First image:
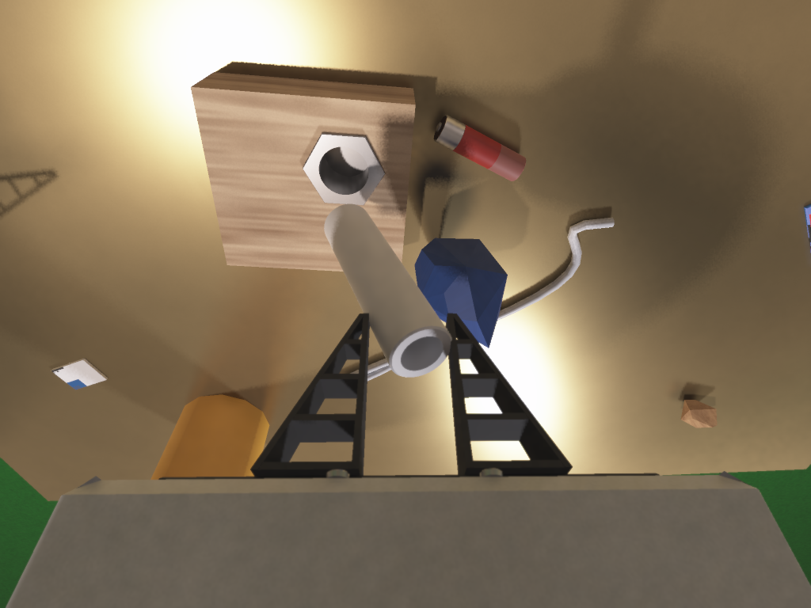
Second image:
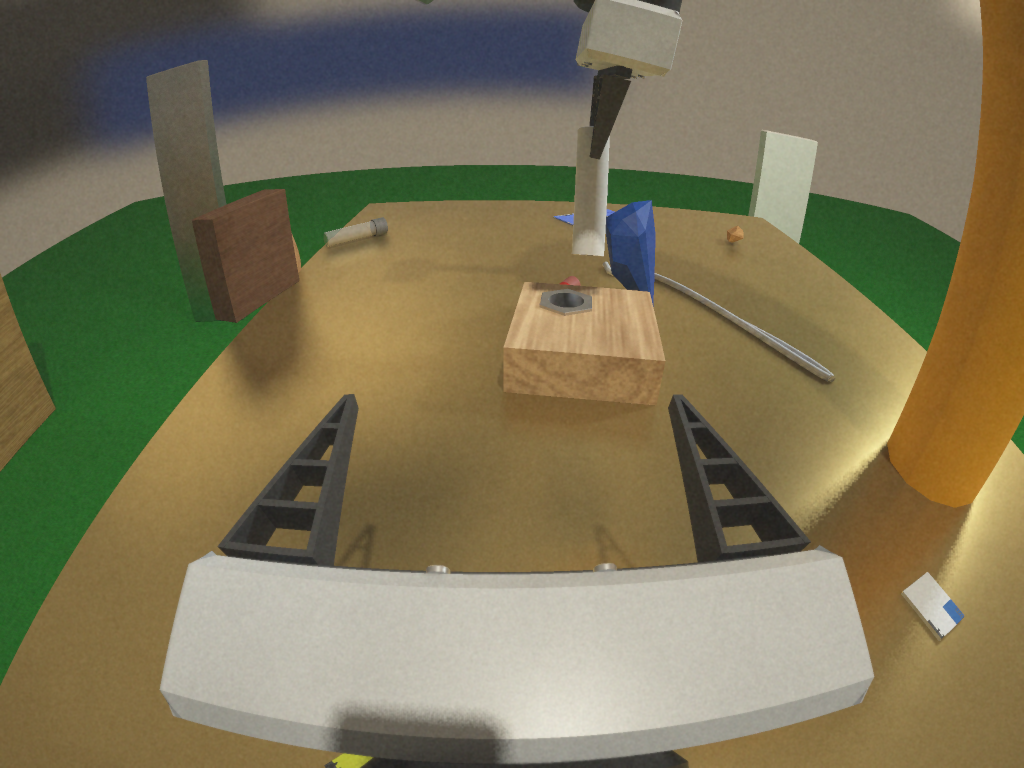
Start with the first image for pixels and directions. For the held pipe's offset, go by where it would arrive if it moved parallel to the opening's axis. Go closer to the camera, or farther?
Closer.

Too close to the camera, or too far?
Too far.

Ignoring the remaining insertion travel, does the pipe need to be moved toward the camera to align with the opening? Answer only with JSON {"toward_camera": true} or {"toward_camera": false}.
{"toward_camera": true}

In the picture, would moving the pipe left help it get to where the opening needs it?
Yes

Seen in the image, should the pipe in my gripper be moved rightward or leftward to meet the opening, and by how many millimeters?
Leftward, 6.7 mm

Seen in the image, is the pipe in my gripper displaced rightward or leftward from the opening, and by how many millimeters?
Rightward, 6.7 mm

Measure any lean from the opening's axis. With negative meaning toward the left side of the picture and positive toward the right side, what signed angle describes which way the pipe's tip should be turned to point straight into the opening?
+20°
